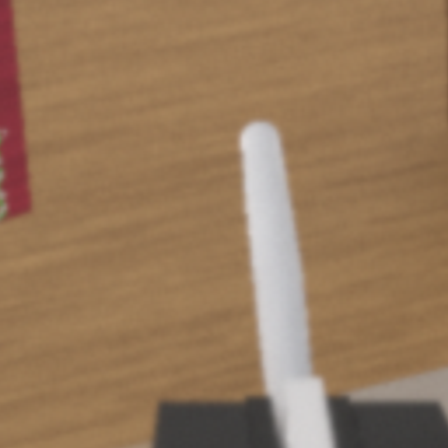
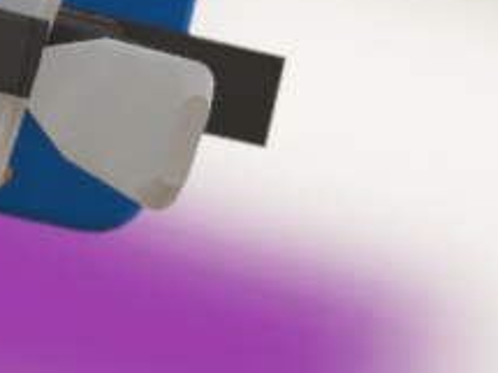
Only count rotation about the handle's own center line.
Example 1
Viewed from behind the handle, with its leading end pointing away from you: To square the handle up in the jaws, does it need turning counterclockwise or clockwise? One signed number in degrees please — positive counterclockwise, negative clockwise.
-5.3
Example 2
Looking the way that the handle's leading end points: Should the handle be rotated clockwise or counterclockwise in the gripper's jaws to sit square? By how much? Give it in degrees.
clockwise, 5.3°
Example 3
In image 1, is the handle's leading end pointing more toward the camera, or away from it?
away
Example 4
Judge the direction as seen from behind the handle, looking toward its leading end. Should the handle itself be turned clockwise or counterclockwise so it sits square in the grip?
clockwise
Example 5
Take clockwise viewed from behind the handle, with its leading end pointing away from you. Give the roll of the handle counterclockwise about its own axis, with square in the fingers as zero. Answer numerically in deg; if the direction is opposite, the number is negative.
+5.3
